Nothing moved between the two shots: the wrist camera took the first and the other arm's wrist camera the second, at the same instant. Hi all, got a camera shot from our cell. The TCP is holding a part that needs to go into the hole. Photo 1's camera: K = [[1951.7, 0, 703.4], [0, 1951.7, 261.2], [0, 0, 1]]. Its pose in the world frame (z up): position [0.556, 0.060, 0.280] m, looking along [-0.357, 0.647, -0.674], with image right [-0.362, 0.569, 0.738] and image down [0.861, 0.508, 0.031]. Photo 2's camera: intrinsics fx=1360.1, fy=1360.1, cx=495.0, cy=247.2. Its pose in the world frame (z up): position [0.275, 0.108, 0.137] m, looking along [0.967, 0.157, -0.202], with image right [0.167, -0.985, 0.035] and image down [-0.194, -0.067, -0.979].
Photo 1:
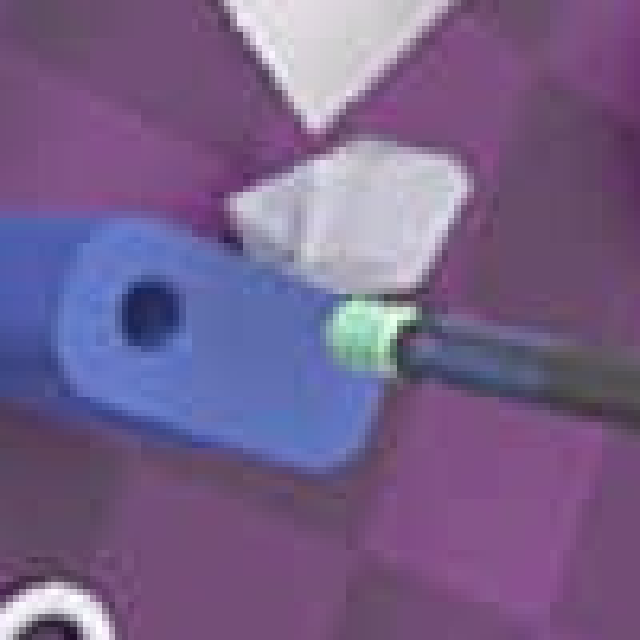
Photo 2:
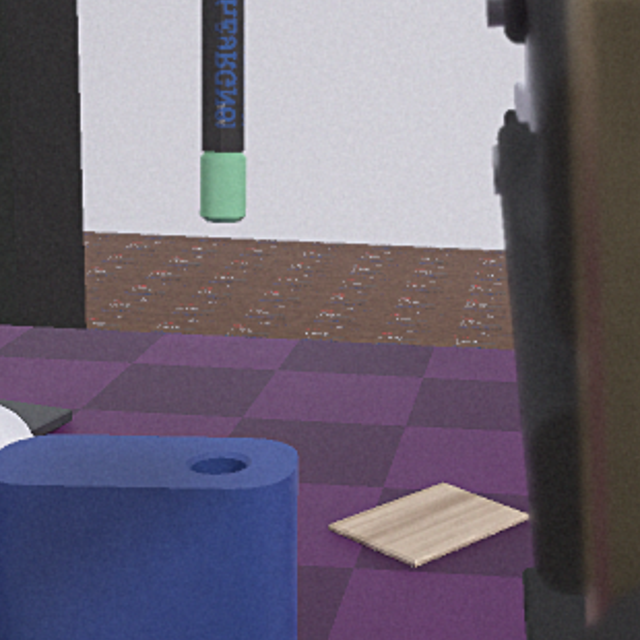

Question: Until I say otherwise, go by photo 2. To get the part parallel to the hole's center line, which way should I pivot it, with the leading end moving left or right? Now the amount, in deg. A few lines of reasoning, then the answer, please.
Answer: Leading end at (223, 221)
30 mm back along its center line: (223, 45)
If it were straight, that would be at (222, 45)
The difference has a component of 1.5 px right
At about 6.03 px/mm, that's 1.5 / 6.03 = 0.2 mm
Its rear end leans asin(0.2 / 30) = 0° that way
Answer: 0°
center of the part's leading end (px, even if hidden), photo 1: (350, 333)
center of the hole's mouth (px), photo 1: (155, 316)
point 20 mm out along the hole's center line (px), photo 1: (241, 323)
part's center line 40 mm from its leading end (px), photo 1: (577, 379)
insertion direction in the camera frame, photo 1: [-0.74, -0.03, 0.67]
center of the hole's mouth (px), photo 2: (218, 462)
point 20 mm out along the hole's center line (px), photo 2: (218, 355)
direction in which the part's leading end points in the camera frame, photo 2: [-0.03, 0.99, 0.13]
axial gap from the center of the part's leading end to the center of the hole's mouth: 44.1 mm
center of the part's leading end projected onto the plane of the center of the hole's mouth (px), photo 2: (224, 462)
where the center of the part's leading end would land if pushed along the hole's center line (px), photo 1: (149, 315)
